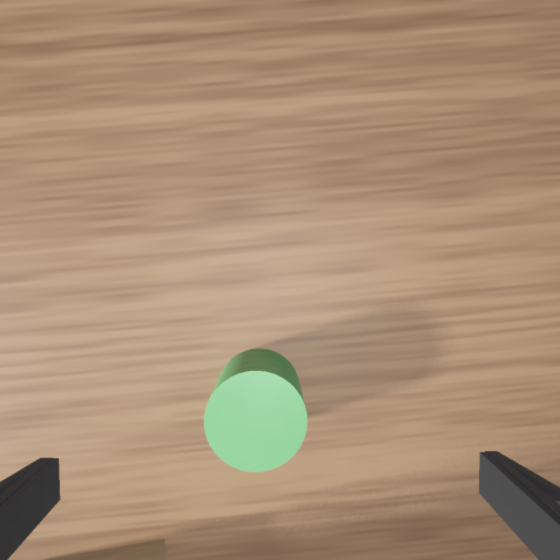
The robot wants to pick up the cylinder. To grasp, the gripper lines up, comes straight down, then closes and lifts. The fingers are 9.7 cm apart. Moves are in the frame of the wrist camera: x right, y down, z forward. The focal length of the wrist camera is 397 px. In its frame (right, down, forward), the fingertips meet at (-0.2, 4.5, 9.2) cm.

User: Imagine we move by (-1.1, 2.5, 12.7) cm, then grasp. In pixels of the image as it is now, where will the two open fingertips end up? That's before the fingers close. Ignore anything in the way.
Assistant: (168, 408) and (344, 405)

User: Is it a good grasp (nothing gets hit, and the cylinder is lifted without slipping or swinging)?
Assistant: Yes.

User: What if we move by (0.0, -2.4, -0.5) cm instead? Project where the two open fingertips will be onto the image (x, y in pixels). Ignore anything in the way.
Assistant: (47, 377) and (490, 373)

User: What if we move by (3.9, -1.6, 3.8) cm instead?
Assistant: (244, 372) and (538, 369)
